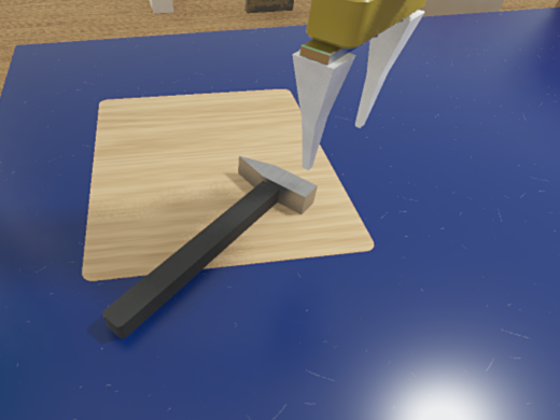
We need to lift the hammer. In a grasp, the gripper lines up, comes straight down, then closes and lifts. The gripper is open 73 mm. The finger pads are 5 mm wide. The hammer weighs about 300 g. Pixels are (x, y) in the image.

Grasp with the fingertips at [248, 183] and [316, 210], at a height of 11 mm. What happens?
It's held firmly, and lifts cleanly.
